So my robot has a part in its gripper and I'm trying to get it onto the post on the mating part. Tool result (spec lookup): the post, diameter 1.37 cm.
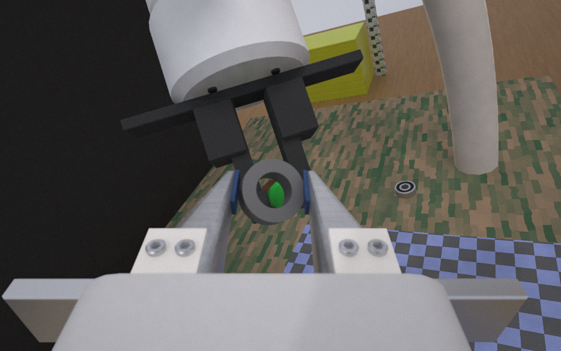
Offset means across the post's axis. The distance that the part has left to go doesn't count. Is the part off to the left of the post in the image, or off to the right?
It's off to the left.
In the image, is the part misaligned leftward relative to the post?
Yes
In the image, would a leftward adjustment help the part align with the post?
No
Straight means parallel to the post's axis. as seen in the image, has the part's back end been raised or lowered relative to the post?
it's been raised.
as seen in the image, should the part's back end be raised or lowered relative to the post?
it should be lowered.
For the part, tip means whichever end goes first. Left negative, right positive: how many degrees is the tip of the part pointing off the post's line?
-12°
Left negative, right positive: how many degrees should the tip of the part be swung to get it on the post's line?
12°
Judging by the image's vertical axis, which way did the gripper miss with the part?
Down
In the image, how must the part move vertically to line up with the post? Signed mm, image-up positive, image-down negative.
+0.9 mm
